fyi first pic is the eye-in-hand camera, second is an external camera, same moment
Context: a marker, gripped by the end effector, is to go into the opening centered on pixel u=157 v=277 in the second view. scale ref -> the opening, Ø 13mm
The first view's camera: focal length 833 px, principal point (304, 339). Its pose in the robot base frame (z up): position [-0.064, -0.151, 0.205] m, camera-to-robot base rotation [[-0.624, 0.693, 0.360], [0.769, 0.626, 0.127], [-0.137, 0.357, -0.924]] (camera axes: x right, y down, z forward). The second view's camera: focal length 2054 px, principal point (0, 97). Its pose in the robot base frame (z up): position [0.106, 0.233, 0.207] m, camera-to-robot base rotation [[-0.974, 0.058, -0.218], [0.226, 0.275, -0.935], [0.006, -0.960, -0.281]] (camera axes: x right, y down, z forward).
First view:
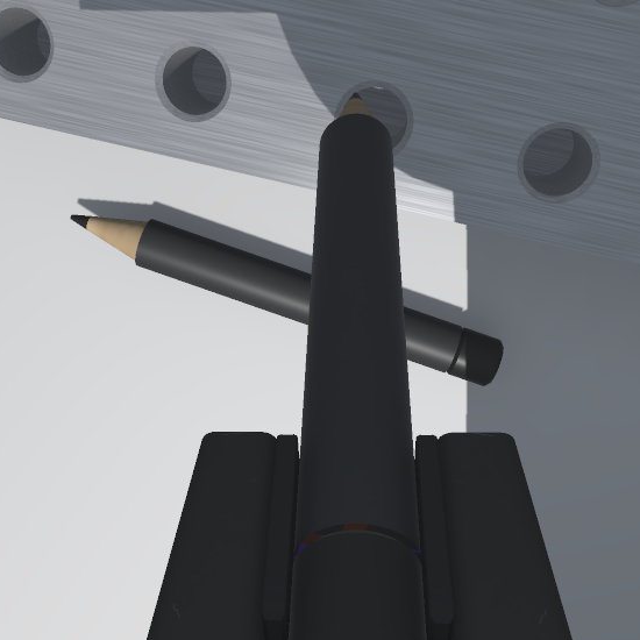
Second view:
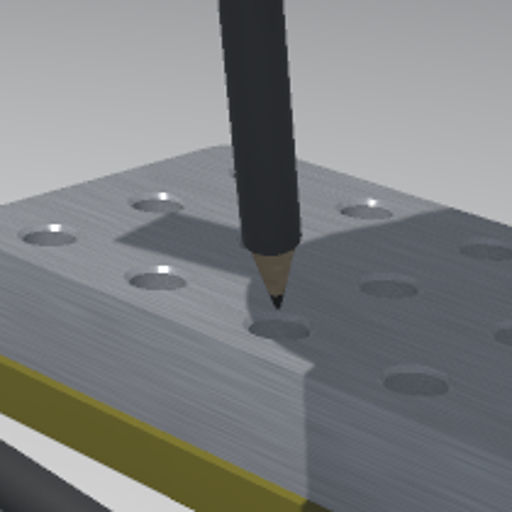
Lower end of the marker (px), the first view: (355, 95)
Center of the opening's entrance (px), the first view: (192, 81)
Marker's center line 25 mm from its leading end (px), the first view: (355, 162)
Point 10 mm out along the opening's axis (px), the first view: (178, 85)
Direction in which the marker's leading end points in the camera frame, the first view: [0.04, -0.66, 0.75]
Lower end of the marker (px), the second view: (277, 307)
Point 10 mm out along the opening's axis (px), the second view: (159, 235)
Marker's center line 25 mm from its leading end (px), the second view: (269, 217)
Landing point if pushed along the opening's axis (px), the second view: (277, 314)
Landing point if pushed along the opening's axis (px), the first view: (356, 94)
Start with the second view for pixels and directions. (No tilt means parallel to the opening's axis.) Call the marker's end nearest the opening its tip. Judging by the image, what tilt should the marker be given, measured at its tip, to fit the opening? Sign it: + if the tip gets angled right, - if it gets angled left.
-6°
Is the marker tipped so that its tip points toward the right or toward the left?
Its tip points toward the right.
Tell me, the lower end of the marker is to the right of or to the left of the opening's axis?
Right
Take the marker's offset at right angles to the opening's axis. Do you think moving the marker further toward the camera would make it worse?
Yes
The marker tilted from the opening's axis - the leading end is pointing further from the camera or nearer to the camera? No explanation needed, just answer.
Further
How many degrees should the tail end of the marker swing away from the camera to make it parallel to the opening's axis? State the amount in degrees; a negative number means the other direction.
20
